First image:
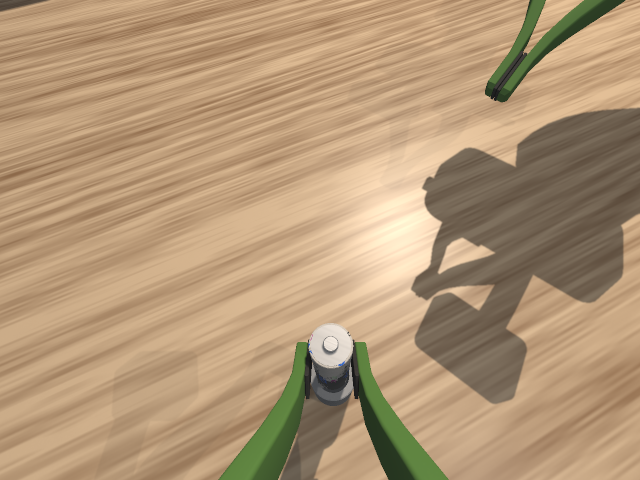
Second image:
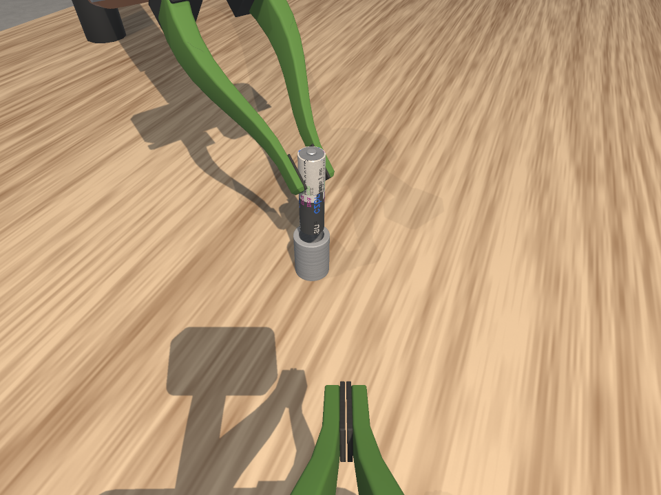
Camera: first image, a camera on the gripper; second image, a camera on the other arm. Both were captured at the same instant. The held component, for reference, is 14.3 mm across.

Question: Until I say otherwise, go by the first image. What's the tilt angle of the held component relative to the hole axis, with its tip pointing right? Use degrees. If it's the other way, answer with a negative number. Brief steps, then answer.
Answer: Tip at (332, 372)
50 mm back along its center line: (330, 344)
If it were straight, that would be at (331, 346)
The difference has a component of 1.0 px left
At about 3.15 px/mm, that's 1.0 / 3.15 = 0.3 mm
Its tail end leans asin(0.3 / 50) = 0° that way
So: 0

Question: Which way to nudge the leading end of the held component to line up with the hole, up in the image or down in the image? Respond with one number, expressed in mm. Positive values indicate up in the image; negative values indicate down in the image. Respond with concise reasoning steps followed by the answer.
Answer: Tip at (332, 372), hole at (332, 374)
Gap along the axis ≈ 5.6 mm
Pushed straight in, it lands at (332, 374)
Its miss has a component of 0.4 px up in the image
Scale that way ≈ 2.31 px/mm
Offset = 0.4 / 2.31 = 0.2 mm
So: -0.2
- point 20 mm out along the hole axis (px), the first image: (332, 367)
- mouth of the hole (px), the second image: (311, 234)
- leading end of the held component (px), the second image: (311, 227)
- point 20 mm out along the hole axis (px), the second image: (311, 208)
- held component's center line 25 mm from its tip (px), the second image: (311, 192)
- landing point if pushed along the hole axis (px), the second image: (312, 234)

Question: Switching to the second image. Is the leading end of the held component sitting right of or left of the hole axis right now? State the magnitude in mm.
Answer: 0.3 mm right
